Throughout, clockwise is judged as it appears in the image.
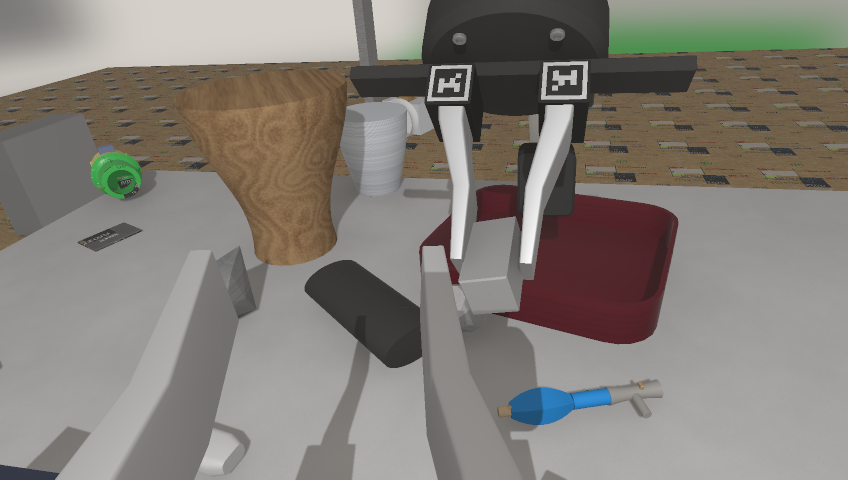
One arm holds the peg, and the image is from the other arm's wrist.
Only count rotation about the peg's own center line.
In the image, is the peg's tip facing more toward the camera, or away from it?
toward
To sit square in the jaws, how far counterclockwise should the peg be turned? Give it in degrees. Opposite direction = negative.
-14
